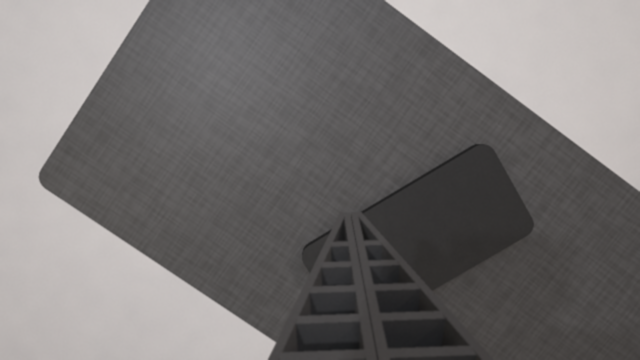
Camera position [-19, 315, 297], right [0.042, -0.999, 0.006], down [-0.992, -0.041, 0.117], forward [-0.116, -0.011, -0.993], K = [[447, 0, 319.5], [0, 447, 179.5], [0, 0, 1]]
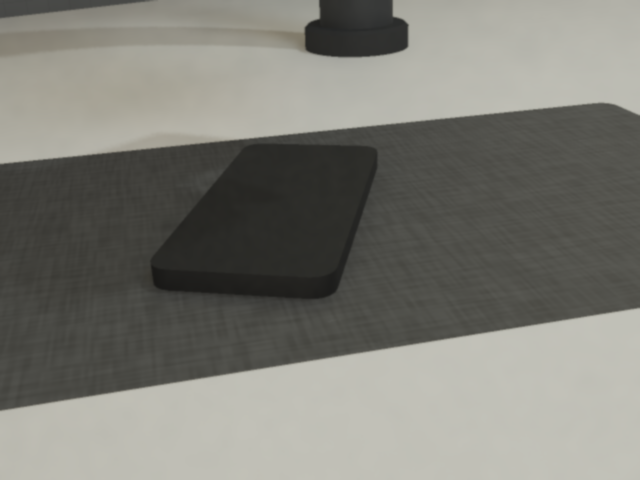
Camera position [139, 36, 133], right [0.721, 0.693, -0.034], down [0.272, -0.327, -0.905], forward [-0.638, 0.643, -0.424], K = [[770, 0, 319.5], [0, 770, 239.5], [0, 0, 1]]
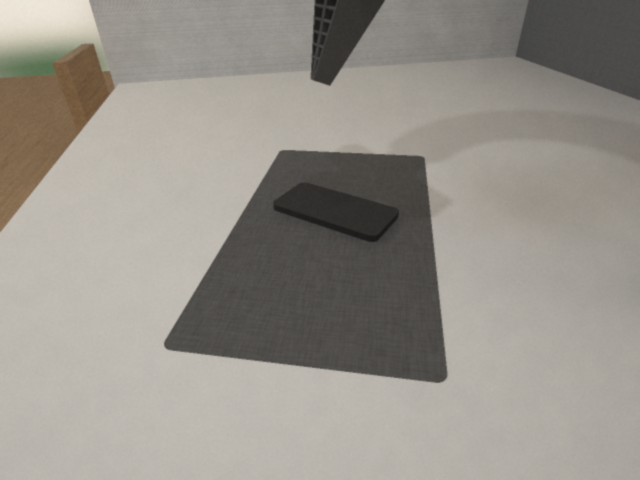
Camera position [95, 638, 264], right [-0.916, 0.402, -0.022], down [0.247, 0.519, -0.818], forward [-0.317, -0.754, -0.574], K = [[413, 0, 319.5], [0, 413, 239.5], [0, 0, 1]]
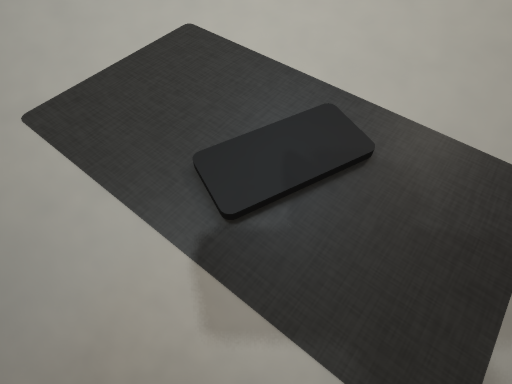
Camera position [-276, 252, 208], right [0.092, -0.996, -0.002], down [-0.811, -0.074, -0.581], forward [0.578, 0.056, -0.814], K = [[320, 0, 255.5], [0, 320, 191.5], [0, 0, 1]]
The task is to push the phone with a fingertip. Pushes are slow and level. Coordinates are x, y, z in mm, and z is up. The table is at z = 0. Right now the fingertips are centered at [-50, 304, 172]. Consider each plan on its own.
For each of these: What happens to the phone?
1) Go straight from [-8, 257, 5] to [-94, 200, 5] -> It slides, and turns clockwise by about 45° (seen from above).
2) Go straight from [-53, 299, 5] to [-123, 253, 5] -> It slides, and turns counterclockwise by about 45° (seen from above).
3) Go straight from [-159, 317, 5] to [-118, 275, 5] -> It slides along with almost no turn.
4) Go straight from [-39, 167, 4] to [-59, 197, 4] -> It slides along with almost no turn.
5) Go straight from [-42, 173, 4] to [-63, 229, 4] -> It slides, and turns counterclockwise by about 5° (seen from above).
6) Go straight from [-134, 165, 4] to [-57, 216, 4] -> It slides, and turns counterclockwise by about 30° (seen from above).
